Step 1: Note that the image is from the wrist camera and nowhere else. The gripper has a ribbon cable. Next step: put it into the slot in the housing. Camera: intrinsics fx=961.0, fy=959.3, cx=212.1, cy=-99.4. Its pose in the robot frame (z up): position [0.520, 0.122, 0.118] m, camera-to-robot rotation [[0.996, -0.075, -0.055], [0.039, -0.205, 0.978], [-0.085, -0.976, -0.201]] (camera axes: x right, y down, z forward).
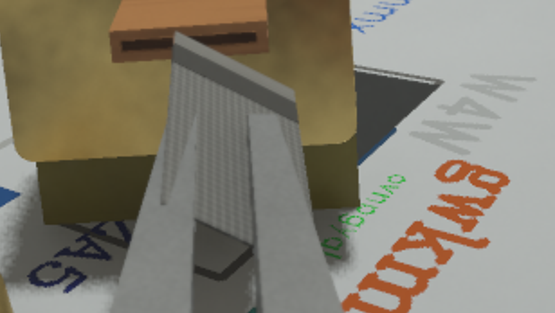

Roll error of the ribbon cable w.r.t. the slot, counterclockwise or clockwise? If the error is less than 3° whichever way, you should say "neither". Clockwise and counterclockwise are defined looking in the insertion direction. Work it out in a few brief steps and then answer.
Across its tip, its midline runs from (176, 33) to (291, 91)
Matched to the slot, that would run from (168, 67) to (300, 57)
So it's rolled about 34° clockwise
Final answer: clockwise
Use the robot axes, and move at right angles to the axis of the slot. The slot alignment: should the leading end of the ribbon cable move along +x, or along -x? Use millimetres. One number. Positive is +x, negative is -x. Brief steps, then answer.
Move right ≈ -8.2 mm, along [0.98, 0.00, -0.19]
Move farther from the camera ≈ 1.0 mm, along [-0.19, 0.00, -0.98]
x: -8.2 × 0.98 + 1.0 × -0.19 = -8.2 mm
Final answer: -8.2
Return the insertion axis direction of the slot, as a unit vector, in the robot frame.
[0.00, 1.00, 0.00]
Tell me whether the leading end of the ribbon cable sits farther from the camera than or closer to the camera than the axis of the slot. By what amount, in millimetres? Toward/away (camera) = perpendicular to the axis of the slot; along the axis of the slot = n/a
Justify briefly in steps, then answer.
Tip at (234, 62), slot at (188, 42)
Gap along the axis ≈ 9.9 mm
Pushed straight in, it lands at (235, 41)
Its miss has a component of 5.4 px closer to the camera
Scale that way ≈ 5.35 px/mm
Offset = 5.4 / 5.35 = 1.0 mm
Final answer: 1.0 mm closer
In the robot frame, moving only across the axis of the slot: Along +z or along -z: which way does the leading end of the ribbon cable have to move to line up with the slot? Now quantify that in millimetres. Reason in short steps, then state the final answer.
Move right ≈ -8.2 mm, along [0.98, 0.00, -0.19]
Move farther from the camera ≈ 1.0 mm, along [-0.19, 0.00, -0.98]
z: -8.2 × -0.19 + 1.0 × -0.98 = 0.6 mm
Final answer: 0.6 mm +z
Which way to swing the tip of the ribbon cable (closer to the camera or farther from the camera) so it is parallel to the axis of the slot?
farther
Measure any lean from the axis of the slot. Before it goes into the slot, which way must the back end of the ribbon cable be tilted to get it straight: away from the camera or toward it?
The back end must be tilted 7° toward the camera.
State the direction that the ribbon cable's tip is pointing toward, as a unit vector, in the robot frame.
[-0.03, 0.99, 0.14]
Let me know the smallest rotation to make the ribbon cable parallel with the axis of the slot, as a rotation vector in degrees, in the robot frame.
[-8, 0, -2]
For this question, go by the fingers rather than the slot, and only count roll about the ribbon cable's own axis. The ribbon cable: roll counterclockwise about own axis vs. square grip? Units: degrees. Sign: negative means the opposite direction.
-29
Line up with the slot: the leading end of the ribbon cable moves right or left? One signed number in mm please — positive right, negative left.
-8.2
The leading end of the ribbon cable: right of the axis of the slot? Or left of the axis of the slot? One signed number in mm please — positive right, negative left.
8.2
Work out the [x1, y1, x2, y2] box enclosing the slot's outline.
[121, 32, 256, 51]
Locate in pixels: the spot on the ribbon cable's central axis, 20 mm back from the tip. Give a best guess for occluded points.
(237, 129)
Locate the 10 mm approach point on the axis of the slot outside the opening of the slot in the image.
(185, 63)
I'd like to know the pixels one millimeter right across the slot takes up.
5.6
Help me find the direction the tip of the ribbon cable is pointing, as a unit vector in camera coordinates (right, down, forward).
[0.00, -0.33, 0.94]
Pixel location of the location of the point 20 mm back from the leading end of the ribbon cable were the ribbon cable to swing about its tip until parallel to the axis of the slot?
(232, 113)
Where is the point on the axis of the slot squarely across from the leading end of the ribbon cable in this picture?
(185, 62)
